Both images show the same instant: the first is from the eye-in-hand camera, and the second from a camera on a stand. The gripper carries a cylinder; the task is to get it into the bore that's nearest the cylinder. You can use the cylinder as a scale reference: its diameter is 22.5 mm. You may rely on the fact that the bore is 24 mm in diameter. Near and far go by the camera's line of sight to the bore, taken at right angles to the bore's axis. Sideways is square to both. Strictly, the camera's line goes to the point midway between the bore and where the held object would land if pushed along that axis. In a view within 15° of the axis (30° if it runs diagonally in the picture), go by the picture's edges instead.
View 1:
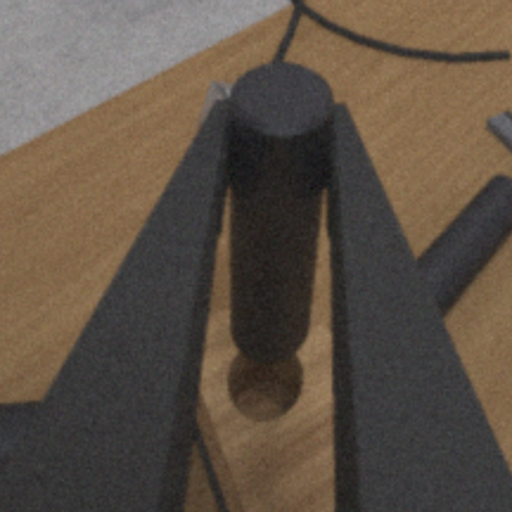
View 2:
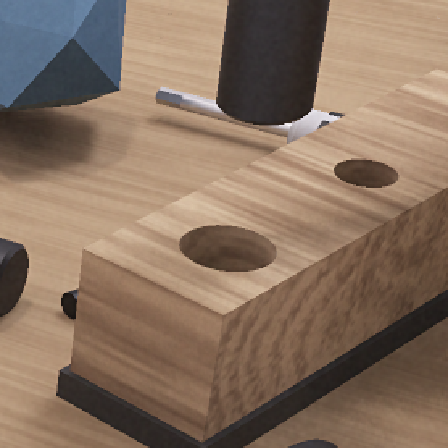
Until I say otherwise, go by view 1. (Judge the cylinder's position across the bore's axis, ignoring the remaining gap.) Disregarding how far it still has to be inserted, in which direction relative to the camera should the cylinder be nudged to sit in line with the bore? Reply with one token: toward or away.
away
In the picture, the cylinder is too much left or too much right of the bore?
Too much right
